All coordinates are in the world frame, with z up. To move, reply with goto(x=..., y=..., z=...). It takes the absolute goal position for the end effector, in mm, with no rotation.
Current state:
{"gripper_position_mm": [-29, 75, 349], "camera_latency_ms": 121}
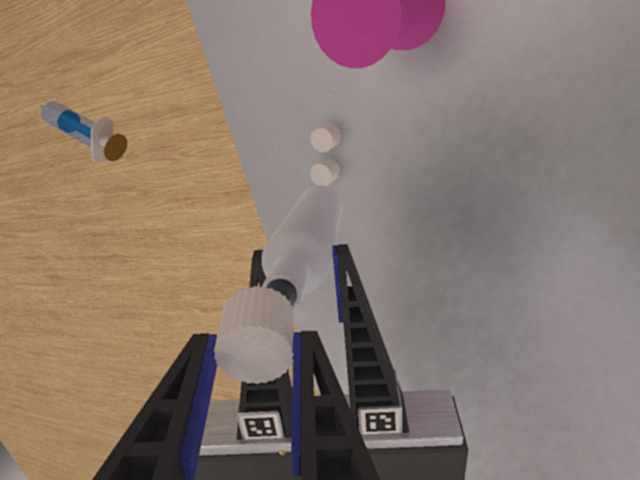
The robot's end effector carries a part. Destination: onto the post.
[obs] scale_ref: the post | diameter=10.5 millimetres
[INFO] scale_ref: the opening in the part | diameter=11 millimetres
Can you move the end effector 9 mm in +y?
goto(x=-29, y=84, z=349)

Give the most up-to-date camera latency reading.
121 ms
